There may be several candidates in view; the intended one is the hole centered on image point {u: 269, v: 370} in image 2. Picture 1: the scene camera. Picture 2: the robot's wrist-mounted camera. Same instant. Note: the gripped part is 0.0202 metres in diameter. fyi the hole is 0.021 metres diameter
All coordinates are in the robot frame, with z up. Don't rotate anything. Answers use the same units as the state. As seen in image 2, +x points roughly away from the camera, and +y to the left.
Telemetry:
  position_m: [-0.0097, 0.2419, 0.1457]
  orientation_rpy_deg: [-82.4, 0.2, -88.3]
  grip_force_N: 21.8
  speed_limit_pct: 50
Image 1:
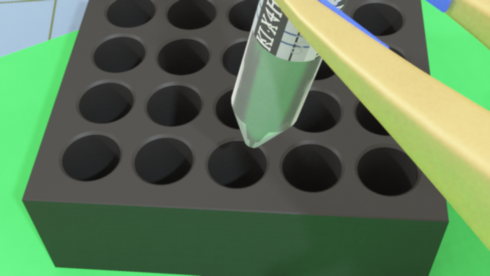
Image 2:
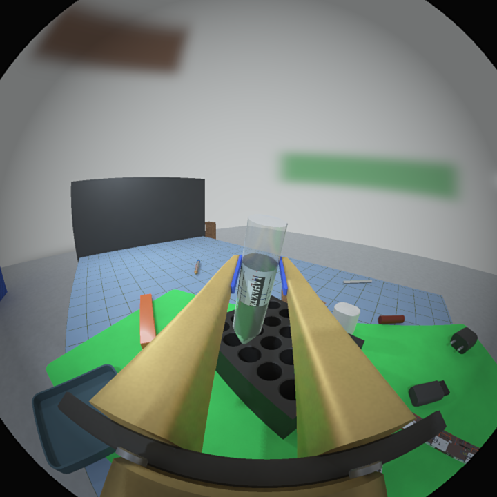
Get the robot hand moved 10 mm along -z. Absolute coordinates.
[-0.0097, 0.2419, 0.1357]

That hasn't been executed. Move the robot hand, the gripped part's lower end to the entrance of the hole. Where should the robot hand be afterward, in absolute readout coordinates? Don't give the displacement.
[-0.0162, 0.2202, 0.1192]
